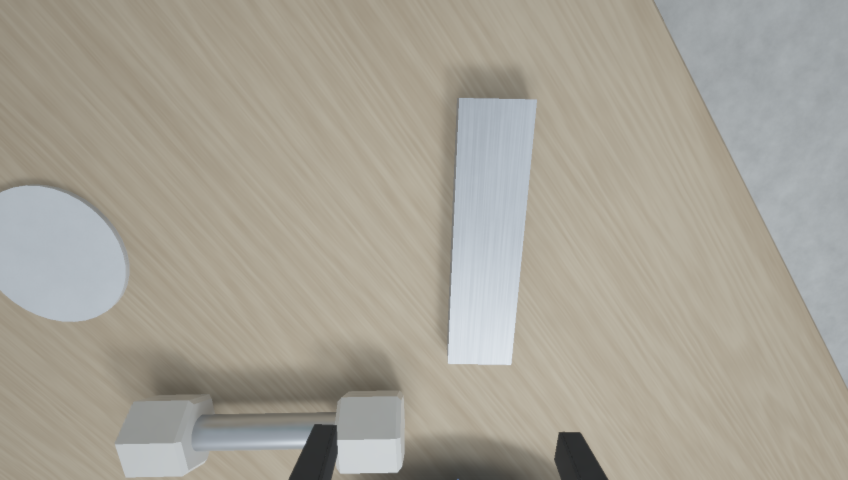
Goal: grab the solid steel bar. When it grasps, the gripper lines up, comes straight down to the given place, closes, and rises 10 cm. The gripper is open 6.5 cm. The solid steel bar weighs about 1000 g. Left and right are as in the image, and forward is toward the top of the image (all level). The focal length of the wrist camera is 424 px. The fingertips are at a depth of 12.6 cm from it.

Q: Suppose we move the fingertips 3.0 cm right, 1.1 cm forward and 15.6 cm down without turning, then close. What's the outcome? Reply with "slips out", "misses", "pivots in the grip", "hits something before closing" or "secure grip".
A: secure grip

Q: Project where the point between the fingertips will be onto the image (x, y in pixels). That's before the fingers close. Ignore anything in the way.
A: (482, 240)

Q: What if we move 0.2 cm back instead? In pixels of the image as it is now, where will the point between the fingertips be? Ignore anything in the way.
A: (446, 447)
